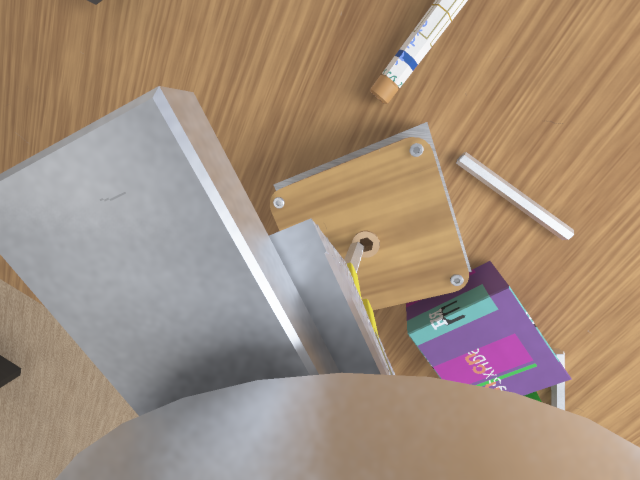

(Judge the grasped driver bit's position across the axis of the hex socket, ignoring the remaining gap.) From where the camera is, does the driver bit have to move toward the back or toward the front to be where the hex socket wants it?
front
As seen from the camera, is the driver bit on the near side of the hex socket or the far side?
far
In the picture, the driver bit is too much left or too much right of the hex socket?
Too much left
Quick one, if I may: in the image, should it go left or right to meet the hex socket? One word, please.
right
